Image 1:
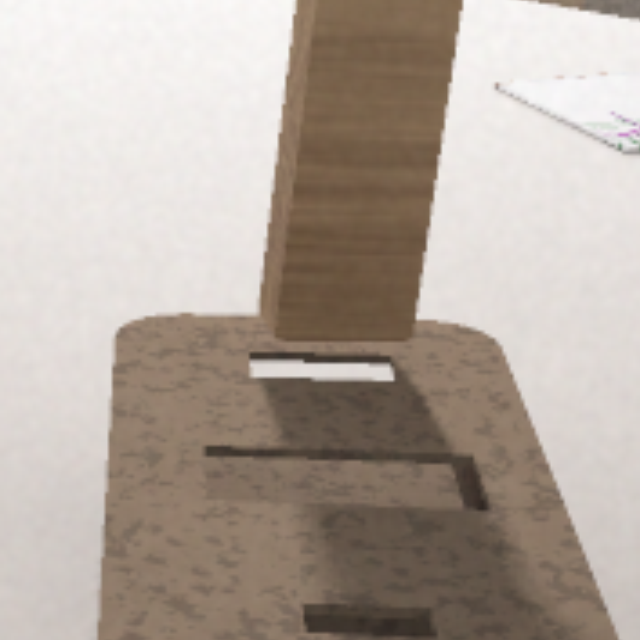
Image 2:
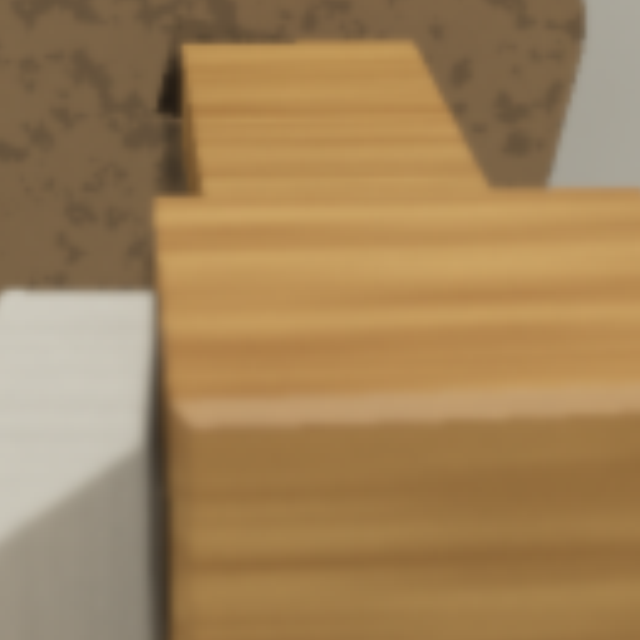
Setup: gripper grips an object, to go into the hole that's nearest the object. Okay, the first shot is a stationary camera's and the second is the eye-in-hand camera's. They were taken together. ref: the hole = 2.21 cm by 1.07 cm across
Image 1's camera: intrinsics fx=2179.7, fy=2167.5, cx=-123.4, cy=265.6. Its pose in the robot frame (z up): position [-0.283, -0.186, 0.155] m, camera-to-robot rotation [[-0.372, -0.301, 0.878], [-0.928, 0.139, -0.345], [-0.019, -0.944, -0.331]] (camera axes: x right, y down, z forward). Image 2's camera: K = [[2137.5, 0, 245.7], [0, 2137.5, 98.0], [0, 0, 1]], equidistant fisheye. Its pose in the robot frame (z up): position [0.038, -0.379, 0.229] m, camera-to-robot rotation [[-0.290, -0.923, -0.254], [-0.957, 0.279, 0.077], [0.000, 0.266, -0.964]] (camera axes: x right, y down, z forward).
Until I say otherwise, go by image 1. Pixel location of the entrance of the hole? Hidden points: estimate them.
(321, 365)
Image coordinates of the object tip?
(333, 331)
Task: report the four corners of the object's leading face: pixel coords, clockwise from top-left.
(266, 321), (386, 322), (401, 342), (279, 340)
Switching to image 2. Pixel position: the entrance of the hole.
(275, 89)
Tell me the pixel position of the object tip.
(296, 91)
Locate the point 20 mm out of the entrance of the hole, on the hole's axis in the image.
(278, 148)
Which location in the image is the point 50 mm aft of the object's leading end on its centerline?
(356, 289)
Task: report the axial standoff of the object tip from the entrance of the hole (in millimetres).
5.2 mm
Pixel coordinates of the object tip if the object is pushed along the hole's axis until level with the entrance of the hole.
(295, 77)
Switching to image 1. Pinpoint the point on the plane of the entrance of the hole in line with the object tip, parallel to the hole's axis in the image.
(331, 362)
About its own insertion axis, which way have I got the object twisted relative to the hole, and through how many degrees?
Counterclockwise, through 12.0 degrees.
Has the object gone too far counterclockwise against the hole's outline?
Yes
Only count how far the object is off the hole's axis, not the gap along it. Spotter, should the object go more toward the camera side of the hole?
Yes
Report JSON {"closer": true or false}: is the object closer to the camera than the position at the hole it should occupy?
{"closer": false}
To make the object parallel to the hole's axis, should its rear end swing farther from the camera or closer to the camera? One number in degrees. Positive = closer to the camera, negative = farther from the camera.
-0.5
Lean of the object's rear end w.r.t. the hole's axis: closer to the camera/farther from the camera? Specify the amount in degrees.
closer, 0.5°
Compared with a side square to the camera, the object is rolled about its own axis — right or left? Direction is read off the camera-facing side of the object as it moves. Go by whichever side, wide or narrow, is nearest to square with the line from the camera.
right
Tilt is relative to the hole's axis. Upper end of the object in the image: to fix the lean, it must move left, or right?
left
